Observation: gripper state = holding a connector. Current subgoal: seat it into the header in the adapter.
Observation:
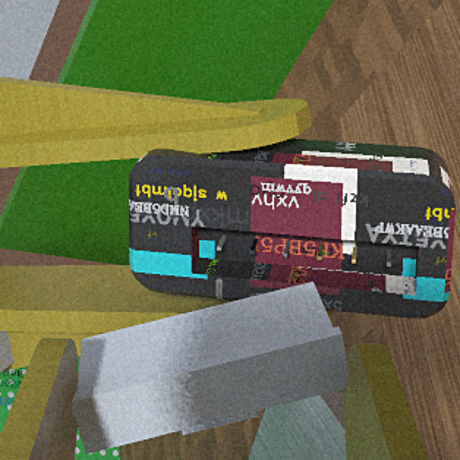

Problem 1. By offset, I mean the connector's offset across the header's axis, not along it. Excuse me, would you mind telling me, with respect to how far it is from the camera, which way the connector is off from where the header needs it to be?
Too far from the camera
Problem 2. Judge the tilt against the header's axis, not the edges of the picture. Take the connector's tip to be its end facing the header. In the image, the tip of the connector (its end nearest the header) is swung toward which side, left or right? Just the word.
left
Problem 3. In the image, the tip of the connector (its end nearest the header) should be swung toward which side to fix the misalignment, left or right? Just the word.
right
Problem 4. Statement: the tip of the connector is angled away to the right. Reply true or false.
false
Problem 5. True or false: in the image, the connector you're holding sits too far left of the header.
True
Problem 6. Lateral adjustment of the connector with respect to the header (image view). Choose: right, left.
Right
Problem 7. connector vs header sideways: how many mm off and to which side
12 mm, left
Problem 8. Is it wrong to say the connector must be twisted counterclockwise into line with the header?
Yes
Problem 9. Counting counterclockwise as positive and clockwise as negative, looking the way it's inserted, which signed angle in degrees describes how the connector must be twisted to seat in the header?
-13°
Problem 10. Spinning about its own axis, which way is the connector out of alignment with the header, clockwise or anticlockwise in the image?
It's out anticlockwise.
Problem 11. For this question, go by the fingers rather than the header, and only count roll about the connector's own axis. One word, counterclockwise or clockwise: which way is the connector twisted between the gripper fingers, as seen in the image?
counterclockwise
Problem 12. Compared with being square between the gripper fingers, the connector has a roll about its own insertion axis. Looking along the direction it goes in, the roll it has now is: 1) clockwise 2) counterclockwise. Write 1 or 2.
2
